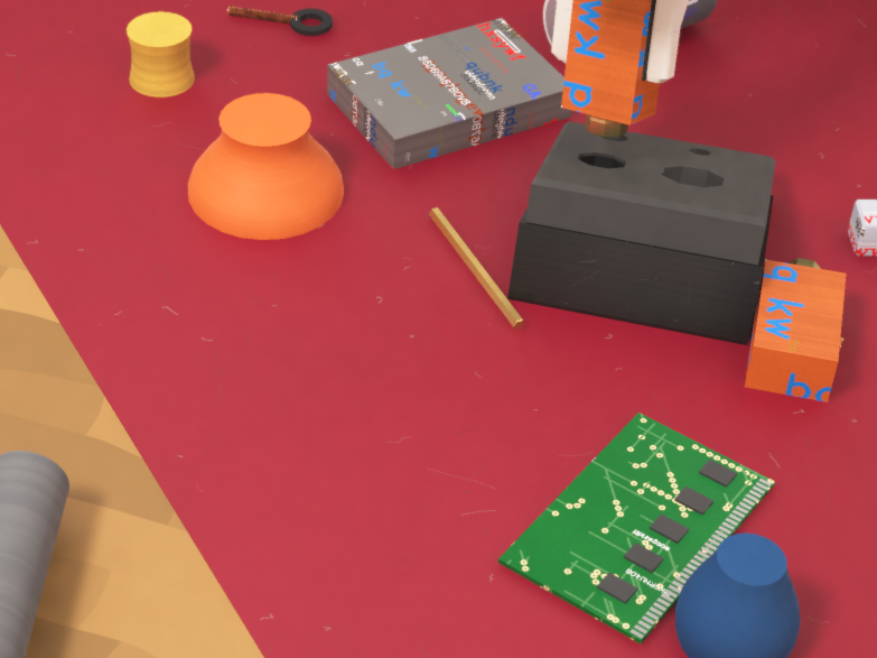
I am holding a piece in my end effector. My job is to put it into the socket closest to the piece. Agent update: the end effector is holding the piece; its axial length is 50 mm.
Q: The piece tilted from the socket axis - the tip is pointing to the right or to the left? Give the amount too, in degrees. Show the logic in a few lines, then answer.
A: Tip at (605, 131)
30 mm back along its center line: (616, 41)
If it were straight, that would be at (620, 41)
The difference has a component of 4.2 px to the left
At about 3.16 px/mm, that's 4.2 / 3.16 = 1.3 mm
Its back end leans asin(1.3 / 30) = 2° that way, so its tip points to the right
Final answer: 2° right
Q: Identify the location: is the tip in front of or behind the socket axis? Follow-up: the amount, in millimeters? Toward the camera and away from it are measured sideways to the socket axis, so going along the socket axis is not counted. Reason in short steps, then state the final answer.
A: Tip at (605, 131), socket at (602, 160)
Gap along the axis ≈ 11.5 mm
Pushed straight in, it lands at (600, 165)
Its miss has a component of 4.8 px toward the viewer
Scale that way ≈ 0.88 px/mm
Offset = 4.8 / 0.88 = 5.5 mm
Final answer: 5.5 mm in front
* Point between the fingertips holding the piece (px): (610, 69)
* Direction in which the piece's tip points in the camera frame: [-0.06, 0.91, 0.41]
